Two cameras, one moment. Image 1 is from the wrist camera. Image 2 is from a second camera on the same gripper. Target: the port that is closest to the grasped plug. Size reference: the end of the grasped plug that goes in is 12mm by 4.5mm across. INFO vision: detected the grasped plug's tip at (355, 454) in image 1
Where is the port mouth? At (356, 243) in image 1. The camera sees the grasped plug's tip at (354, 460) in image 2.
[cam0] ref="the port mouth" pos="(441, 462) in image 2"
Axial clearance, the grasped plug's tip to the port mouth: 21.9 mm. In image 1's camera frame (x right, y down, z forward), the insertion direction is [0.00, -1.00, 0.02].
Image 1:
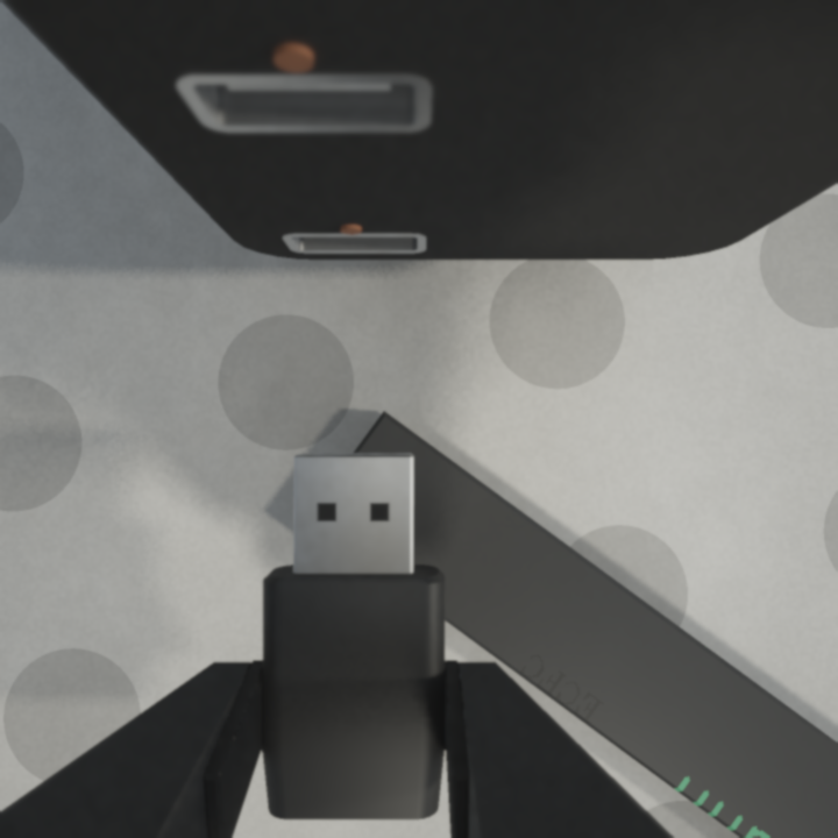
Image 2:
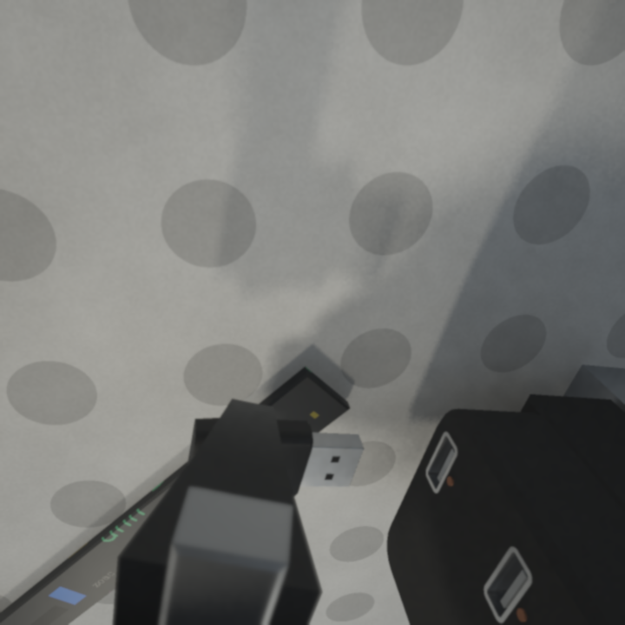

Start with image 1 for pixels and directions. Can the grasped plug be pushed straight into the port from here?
Yes. It's lined up and straight, so guide it straight in.
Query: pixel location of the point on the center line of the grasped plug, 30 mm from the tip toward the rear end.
(354, 746)
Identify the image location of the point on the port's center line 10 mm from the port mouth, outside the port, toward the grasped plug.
(356, 339)
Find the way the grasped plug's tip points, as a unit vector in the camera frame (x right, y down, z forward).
[0.00, -1.00, 0.02]
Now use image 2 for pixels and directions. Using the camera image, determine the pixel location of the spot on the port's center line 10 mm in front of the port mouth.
(402, 461)
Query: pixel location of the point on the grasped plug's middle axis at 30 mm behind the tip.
(217, 457)
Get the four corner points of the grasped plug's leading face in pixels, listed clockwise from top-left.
(359, 433), (364, 448), (349, 487), (344, 471)
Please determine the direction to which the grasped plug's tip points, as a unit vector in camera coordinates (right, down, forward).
[0.95, 0.10, 0.28]
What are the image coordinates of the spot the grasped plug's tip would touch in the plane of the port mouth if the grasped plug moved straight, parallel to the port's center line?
(441, 462)
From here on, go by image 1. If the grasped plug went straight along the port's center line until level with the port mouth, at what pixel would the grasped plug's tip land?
(355, 243)
